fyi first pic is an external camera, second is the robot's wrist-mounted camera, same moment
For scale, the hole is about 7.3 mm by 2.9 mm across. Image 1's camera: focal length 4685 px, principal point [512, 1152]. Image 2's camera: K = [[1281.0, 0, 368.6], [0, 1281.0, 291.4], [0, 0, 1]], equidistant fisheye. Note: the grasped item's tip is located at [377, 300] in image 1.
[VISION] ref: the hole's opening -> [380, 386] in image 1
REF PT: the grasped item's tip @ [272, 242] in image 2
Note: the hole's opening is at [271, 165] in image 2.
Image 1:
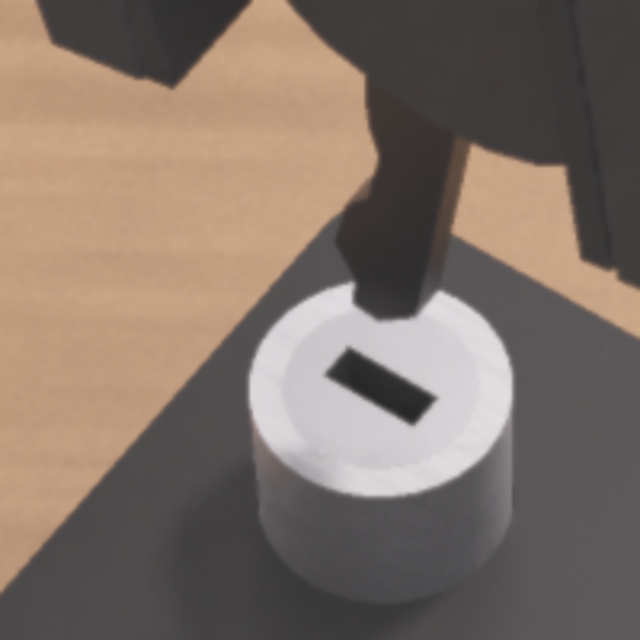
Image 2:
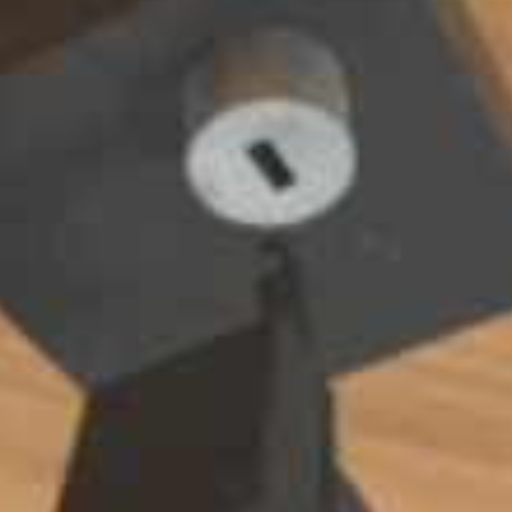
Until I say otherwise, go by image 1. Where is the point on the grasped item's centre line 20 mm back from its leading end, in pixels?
[413, 122]
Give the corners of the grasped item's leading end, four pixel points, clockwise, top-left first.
[374, 278], [401, 295], [379, 322], [352, 304]
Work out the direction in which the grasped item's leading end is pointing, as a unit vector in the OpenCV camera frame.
[-0.13, 0.36, 0.92]
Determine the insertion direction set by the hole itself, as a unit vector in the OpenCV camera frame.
[0.00, 0.45, 0.89]
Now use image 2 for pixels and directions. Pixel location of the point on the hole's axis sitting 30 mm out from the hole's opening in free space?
[289, 394]
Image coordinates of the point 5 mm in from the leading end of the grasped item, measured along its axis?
[279, 284]
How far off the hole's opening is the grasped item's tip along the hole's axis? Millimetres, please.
10.5 mm
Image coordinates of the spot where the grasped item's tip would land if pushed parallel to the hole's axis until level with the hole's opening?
[267, 171]
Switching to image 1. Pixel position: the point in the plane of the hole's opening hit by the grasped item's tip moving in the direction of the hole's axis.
[381, 398]
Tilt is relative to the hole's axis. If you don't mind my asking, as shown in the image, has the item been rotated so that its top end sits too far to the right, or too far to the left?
Its top end sits 7° too far to the right.
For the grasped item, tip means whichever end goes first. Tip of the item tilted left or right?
Left
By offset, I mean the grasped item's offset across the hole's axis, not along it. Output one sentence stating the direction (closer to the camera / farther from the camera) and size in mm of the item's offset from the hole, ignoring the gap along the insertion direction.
The item is 0.9 mm closer to the camera.
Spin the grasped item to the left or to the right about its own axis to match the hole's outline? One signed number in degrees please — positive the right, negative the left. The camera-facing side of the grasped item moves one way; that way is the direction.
-1
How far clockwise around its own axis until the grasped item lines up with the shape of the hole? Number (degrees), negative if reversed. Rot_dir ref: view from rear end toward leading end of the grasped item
1
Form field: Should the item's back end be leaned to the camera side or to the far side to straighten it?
The back end should be leaned 6° to the far side.
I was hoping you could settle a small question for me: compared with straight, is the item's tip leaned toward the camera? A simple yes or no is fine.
No
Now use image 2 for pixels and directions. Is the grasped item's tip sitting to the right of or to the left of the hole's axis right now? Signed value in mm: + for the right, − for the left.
-0.4
